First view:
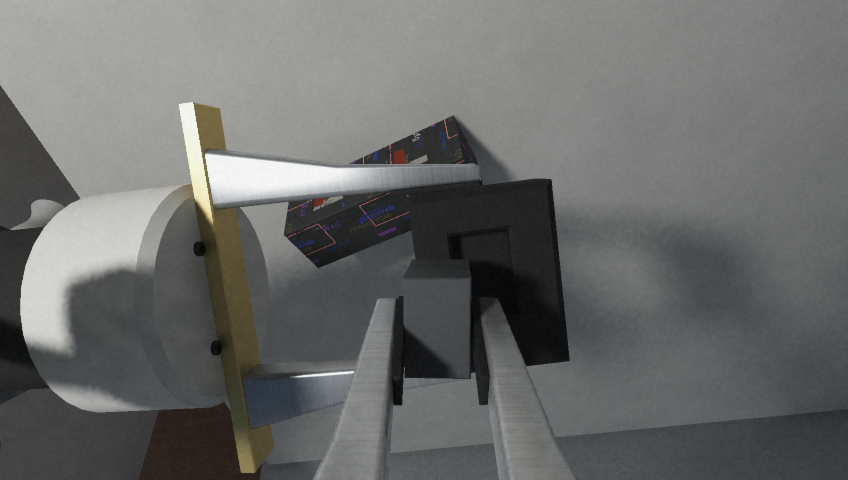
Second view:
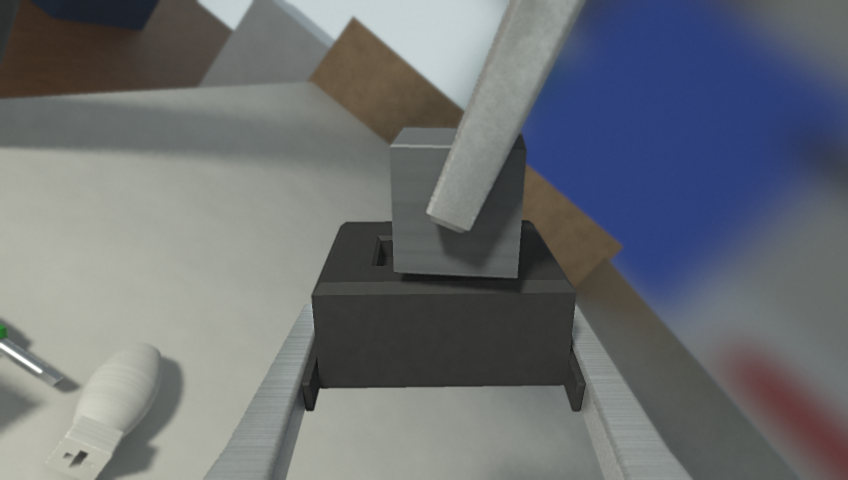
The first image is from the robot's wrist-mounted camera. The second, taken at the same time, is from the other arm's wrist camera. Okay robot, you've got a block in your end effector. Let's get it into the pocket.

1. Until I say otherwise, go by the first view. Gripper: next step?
Swing the block's rear end 2 degrees to the right, pivoting on its leading end. Roll it 7 degrees anticlockwise, as seen from its rear end. Shift the block 13 mm to the right and 7 mm toward the top of the picture. Then slide it straight in.
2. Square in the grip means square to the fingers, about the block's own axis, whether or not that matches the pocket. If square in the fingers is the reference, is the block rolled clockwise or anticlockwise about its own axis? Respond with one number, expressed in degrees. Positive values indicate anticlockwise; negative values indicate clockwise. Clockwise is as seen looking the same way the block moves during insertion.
0
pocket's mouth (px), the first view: (484, 276)
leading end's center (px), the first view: (440, 301)
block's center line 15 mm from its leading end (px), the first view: (438, 316)
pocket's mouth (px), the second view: (431, 249)
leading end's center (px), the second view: (456, 259)
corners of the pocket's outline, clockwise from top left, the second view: (380, 236), (480, 235), (489, 262), (375, 264)
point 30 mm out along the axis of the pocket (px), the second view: (431, 119)
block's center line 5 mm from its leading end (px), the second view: (457, 237)
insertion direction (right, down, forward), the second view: [0.01, 0.93, 0.37]
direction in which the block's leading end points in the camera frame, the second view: [0.01, 0.91, 0.41]
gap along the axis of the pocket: 3 mm
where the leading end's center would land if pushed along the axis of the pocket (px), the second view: (456, 273)
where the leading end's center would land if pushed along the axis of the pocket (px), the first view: (440, 298)
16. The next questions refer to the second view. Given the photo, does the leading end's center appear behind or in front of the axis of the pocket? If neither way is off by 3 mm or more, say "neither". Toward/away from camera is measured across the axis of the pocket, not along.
in front
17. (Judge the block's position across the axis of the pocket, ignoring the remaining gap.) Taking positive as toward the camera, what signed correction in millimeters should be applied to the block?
-13 mm
